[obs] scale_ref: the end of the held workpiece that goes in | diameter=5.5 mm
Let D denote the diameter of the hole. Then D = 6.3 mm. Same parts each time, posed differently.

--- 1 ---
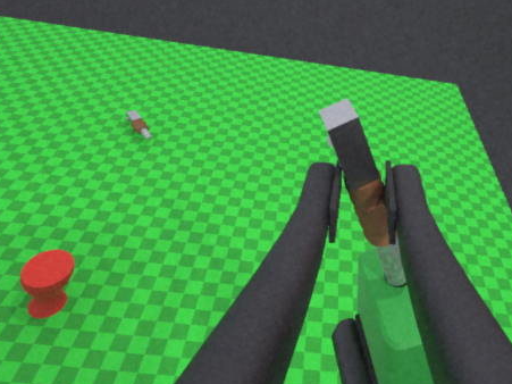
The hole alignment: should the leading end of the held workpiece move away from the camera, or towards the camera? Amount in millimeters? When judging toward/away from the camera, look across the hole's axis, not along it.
2.3 mm away
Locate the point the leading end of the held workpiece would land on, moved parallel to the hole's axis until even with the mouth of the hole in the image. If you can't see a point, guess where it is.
(398, 283)
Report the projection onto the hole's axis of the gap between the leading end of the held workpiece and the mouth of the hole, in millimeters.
2.4

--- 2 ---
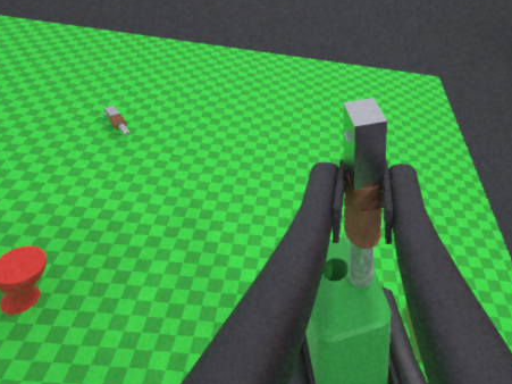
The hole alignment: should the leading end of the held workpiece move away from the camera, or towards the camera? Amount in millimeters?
3.9 mm away
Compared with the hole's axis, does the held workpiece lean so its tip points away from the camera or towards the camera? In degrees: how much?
0°
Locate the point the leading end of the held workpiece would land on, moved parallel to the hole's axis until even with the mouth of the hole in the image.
(361, 283)
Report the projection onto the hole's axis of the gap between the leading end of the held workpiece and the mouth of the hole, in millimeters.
1.8

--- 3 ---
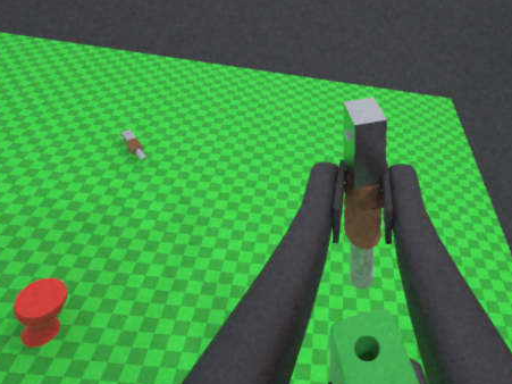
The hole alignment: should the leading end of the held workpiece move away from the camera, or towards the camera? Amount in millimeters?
0.1 mm away
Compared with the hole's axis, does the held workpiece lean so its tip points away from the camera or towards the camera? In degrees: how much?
0°
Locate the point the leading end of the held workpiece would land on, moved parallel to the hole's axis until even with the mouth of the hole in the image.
(359, 347)
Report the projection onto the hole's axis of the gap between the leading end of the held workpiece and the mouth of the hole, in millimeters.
22.2

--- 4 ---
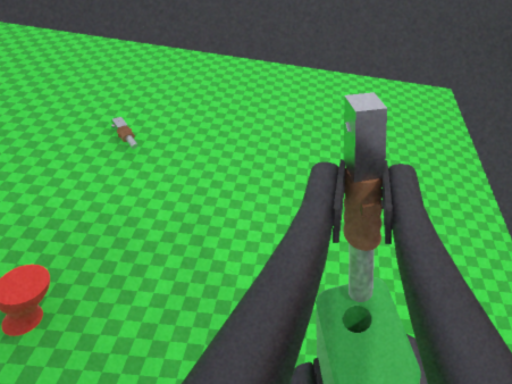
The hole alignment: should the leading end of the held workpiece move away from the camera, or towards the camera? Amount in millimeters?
3.5 mm towards
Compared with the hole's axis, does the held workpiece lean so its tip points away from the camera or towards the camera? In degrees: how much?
9° towards
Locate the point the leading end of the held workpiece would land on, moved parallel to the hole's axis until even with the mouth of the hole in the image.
(360, 303)
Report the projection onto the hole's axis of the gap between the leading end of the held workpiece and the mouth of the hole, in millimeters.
3.2

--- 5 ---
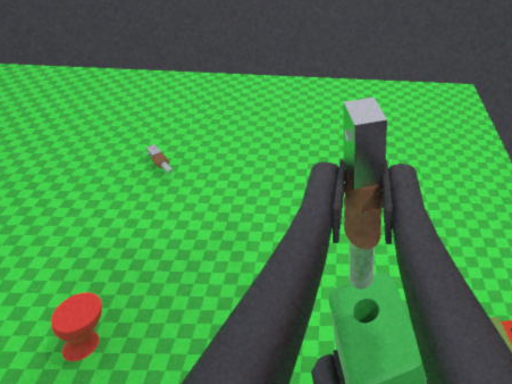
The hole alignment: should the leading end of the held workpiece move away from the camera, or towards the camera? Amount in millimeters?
1.5 mm away
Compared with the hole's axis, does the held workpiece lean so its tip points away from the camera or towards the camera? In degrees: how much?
1° away
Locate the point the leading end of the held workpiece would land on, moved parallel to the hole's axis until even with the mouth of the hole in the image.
(366, 315)
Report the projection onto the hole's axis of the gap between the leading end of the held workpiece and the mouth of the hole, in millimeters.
11.5

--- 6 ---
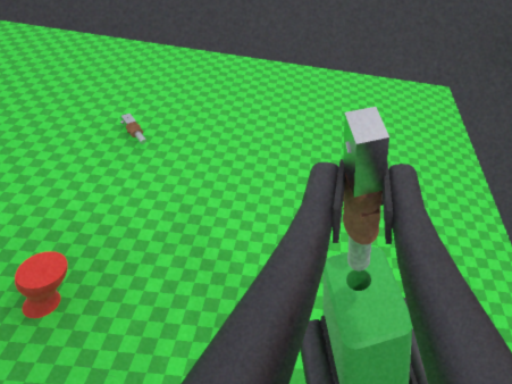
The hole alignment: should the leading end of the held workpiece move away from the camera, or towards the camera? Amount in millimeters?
3.1 mm away
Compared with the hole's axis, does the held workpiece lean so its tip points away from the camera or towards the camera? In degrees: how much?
11° away
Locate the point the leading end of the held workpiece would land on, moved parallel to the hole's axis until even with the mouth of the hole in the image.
(358, 290)
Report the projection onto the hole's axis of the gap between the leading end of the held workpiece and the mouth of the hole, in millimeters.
9.7

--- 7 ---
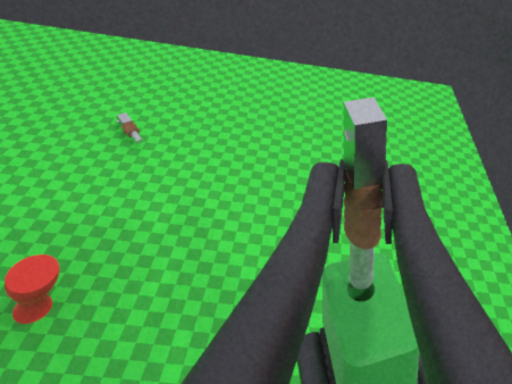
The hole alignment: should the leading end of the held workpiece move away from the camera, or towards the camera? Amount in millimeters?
0.0 mm
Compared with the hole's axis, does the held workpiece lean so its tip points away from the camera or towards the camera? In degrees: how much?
0°
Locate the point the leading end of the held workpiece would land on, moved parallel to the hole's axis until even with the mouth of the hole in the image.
(361, 288)
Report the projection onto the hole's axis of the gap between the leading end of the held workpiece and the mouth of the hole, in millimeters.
3.0

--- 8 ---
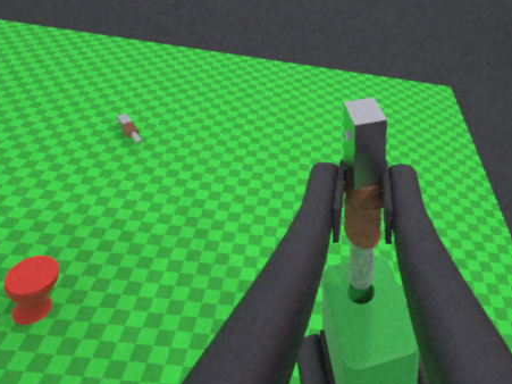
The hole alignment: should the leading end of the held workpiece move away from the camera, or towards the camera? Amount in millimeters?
0.0 mm
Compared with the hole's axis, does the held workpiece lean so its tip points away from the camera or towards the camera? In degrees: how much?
0°
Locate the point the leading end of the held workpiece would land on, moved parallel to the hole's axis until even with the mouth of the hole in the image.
(360, 291)
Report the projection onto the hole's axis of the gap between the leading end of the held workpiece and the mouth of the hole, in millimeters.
3.7
